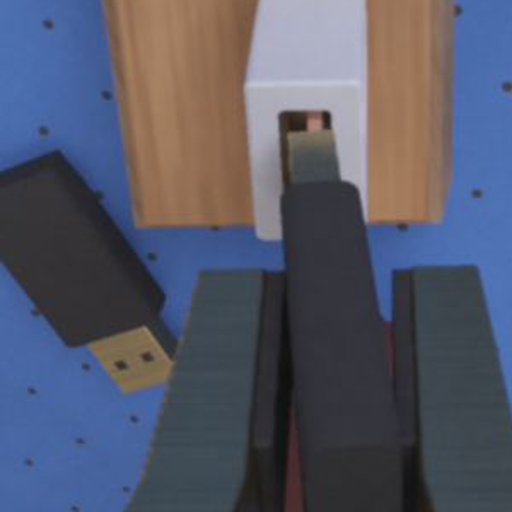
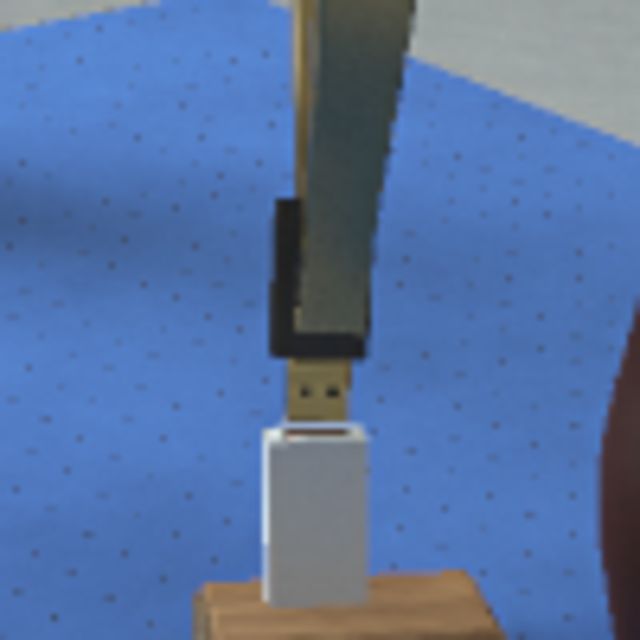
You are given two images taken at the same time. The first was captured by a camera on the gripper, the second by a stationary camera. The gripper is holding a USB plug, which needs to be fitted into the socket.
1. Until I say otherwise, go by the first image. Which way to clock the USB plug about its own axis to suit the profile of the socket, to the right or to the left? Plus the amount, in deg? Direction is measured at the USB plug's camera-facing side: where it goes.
left, 0.2°
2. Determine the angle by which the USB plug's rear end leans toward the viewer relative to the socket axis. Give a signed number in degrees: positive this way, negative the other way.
-2.3
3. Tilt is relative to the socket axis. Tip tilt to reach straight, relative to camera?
2.3° away from the camera.
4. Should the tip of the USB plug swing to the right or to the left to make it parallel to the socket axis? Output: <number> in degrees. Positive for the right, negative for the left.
6.4
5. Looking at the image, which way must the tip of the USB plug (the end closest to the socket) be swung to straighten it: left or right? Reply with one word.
right
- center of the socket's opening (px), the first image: (307, 165)
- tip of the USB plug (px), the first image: (313, 179)
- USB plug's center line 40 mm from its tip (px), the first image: (352, 505)
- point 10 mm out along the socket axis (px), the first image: (302, 224)
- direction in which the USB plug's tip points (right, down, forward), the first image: [-0.13, -0.58, 0.80]
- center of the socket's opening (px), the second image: (315, 432)
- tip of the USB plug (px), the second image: (316, 420)
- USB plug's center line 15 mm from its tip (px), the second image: (319, 342)
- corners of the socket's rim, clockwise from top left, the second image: (280, 430), (347, 428), (350, 434), (282, 437)
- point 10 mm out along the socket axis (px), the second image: (315, 381)
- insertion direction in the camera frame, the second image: [-0.04, 0.97, 0.23]
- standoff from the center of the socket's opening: 2.2 mm
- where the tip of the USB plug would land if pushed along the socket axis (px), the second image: (316, 431)
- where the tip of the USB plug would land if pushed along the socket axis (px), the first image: (314, 167)
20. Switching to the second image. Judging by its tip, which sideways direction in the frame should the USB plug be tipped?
Right
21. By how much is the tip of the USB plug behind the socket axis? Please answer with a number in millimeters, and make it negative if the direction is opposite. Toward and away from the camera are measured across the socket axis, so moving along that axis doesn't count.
0.7
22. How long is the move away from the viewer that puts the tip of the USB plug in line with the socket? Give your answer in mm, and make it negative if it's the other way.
-0.7
